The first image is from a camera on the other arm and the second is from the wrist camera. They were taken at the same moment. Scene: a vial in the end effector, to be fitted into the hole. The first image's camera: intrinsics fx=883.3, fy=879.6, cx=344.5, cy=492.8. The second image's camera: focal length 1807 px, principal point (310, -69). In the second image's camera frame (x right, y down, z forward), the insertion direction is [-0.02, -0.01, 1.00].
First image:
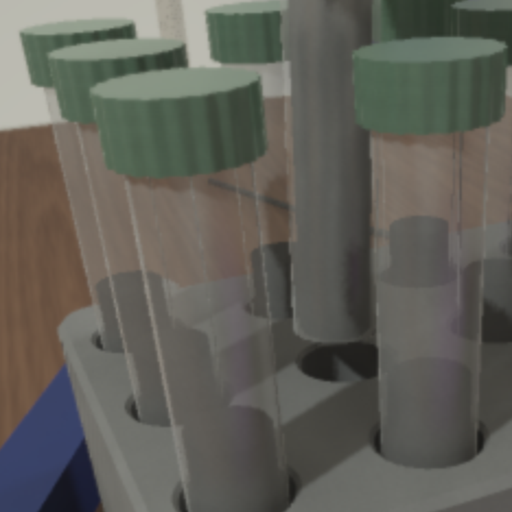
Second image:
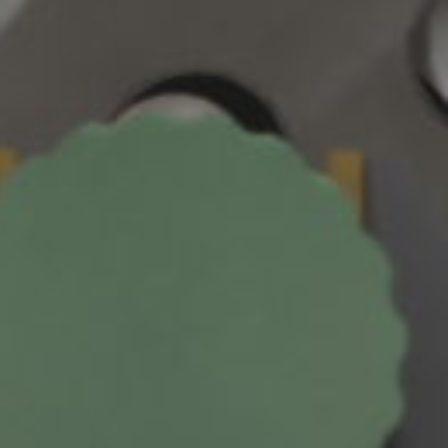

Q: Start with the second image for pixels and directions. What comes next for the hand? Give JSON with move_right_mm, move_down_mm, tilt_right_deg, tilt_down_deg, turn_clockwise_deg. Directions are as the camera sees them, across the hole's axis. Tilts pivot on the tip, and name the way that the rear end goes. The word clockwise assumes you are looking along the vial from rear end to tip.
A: {"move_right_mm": 2.2, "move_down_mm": -0.4, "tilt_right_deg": -3, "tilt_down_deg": 4, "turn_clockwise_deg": 0}
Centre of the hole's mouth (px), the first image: (346, 358)
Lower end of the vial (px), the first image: (335, 332)
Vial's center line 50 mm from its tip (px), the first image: (331, 81)
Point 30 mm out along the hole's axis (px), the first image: (339, 224)
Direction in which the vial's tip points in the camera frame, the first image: [0.01, 0.86, 0.51]
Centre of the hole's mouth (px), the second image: (197, 163)
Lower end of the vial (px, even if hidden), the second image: (175, 175)
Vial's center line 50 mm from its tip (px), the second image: (173, 217)
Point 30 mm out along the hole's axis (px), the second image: (185, 205)
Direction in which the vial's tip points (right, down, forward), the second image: [-0.07, 0.06, 1.00]
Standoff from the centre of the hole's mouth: 6.5 mm
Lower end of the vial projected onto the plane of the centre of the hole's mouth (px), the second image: (178, 166)
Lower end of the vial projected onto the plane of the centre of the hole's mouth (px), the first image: (337, 359)
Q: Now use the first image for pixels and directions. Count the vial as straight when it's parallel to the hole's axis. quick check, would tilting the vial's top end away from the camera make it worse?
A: yes
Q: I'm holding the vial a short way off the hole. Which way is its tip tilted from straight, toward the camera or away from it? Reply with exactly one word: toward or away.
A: toward
